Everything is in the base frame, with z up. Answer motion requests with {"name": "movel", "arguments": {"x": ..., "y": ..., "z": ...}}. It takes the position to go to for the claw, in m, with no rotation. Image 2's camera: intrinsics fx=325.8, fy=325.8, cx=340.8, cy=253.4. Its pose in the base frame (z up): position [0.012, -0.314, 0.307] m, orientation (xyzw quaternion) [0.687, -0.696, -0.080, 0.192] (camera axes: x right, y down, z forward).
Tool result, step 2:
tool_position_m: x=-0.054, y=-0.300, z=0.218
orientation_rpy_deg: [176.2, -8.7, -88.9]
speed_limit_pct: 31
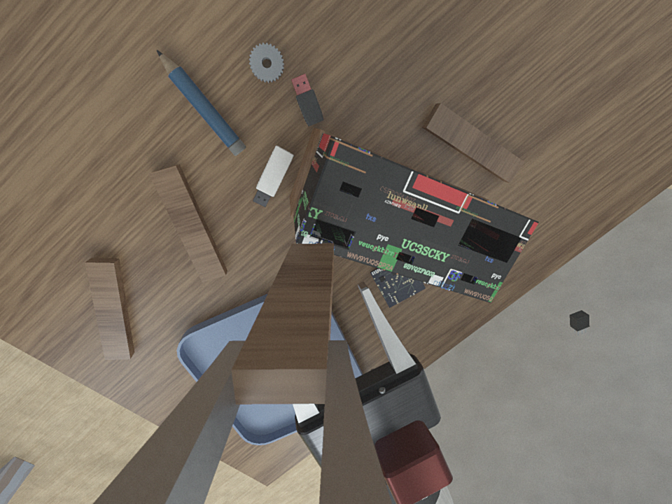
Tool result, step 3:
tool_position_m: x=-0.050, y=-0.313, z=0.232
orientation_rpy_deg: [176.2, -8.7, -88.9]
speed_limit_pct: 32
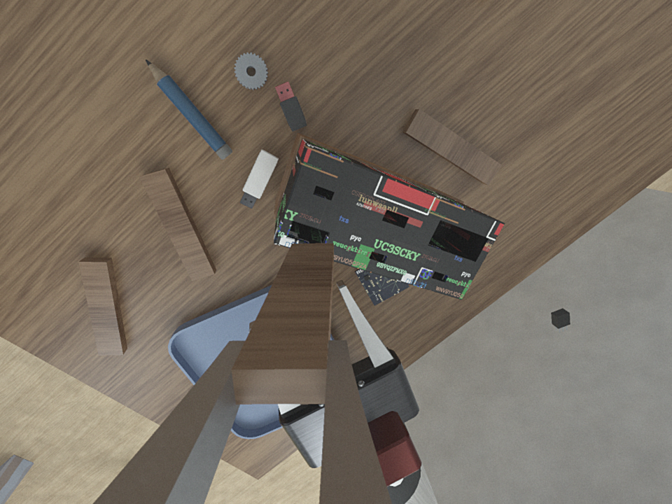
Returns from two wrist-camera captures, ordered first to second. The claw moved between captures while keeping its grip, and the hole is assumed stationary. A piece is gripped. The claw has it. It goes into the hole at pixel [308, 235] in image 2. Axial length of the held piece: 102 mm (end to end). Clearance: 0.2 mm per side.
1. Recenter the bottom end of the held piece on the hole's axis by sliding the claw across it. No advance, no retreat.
{"name": "movel", "arguments": {"x": -0.048, "y": -0.312, "z": 0.232}}
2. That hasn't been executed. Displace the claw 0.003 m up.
{"name": "movel", "arguments": {"x": -0.050, "y": -0.313, "z": 0.235}}
